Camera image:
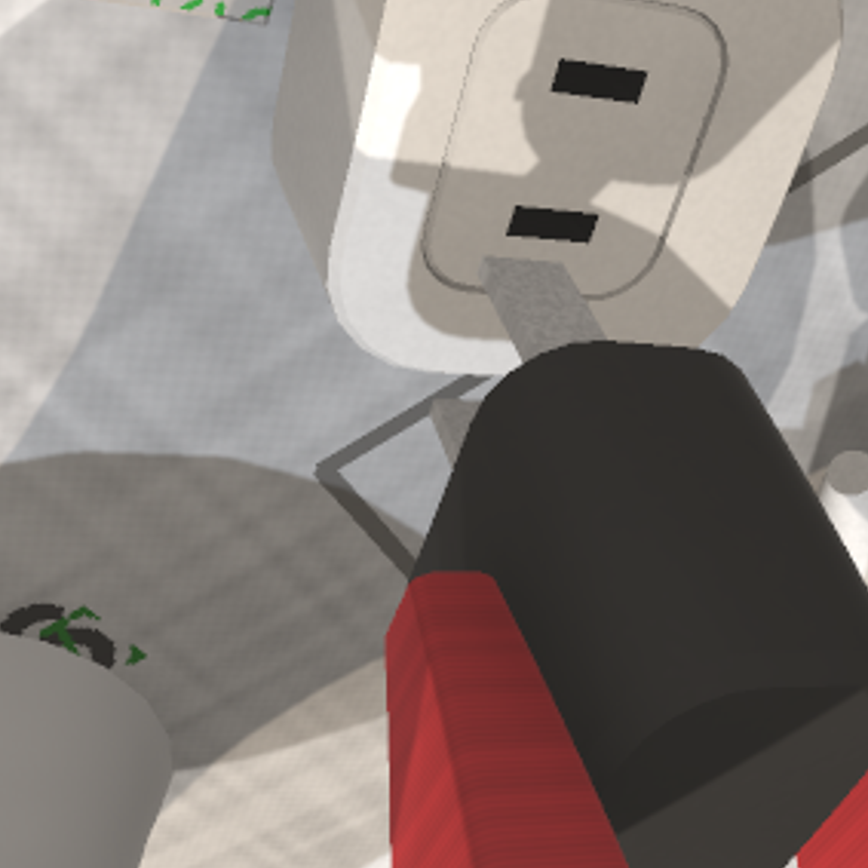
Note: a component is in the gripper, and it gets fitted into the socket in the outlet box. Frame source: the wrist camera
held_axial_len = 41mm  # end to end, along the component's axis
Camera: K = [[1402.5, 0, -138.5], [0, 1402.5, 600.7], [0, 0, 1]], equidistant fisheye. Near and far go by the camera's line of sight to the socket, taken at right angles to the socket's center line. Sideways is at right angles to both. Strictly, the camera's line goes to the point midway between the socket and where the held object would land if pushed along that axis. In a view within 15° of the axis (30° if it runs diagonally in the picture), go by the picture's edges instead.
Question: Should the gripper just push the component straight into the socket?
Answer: Not yet. Move the component 12.6 mm to the right and 1.7 mm toward the viewer. Then slide it straight in.
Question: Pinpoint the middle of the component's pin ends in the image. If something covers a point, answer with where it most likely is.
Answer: (492, 337)
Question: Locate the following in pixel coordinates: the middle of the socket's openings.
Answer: (576, 155)
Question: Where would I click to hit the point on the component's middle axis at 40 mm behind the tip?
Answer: (698, 813)
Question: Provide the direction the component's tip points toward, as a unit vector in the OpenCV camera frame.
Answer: [0.01, -0.75, 0.66]
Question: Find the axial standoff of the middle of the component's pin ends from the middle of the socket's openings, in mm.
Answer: 10.2 mm
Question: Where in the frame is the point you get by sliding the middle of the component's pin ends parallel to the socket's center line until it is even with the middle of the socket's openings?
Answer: (449, 254)
